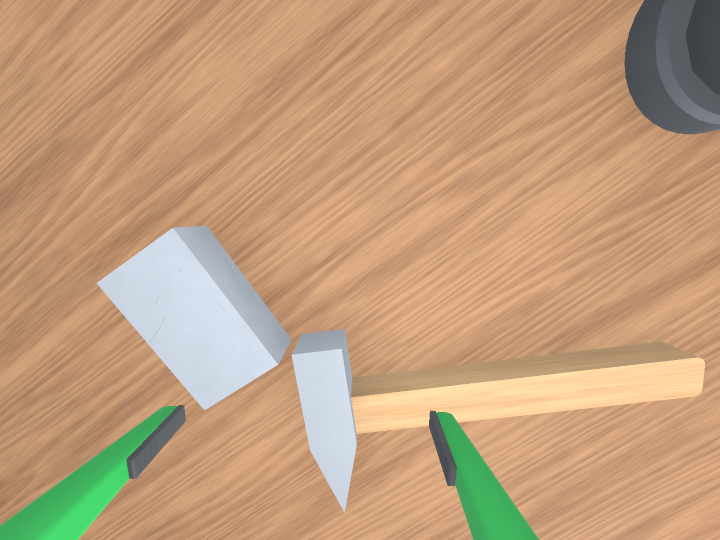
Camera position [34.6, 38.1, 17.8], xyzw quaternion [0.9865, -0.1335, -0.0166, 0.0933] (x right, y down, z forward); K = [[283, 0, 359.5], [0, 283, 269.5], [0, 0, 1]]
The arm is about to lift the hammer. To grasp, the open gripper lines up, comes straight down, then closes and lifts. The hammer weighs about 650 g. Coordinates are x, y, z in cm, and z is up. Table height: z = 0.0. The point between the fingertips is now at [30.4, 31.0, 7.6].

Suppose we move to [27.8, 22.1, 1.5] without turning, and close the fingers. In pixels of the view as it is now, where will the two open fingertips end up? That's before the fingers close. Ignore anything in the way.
[254, 472] and [400, 475]

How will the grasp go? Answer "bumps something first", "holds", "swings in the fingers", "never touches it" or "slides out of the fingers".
swings in the fingers

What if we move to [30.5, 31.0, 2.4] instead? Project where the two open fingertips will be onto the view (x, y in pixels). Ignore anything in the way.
[242, 351] and [411, 355]

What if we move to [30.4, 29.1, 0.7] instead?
[261, 365] and [411, 368]
